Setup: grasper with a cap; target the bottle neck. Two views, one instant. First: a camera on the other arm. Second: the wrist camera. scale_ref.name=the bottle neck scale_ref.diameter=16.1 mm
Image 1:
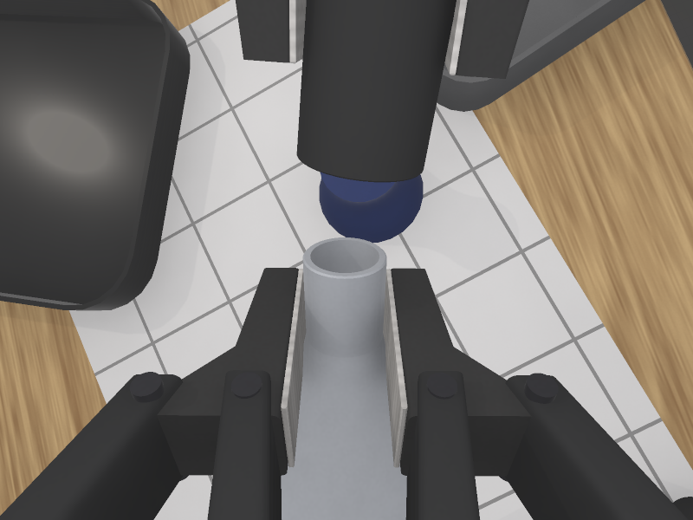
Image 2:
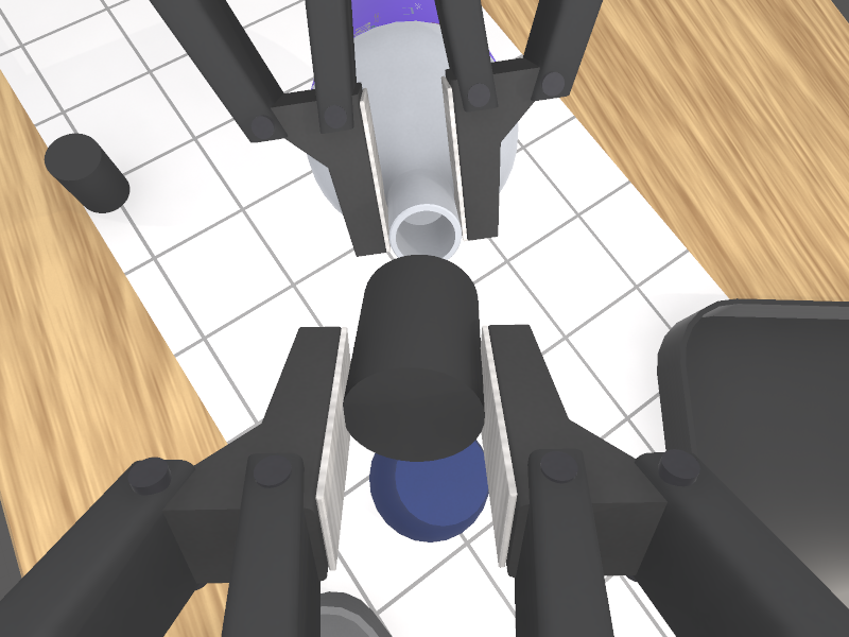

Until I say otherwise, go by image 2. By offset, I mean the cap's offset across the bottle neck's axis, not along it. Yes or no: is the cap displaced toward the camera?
No
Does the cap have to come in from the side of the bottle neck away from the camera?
Yes
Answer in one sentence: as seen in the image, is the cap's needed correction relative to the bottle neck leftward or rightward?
Its needed correction is rightward.
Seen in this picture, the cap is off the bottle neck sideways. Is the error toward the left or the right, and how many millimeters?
Toward the left, 3 mm
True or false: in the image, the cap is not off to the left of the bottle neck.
False
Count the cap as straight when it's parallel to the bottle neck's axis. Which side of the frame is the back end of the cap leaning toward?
Left
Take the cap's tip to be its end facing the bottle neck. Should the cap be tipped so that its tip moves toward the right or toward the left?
Its tip should move toward the left.
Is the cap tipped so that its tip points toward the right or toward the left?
Its tip points toward the right.
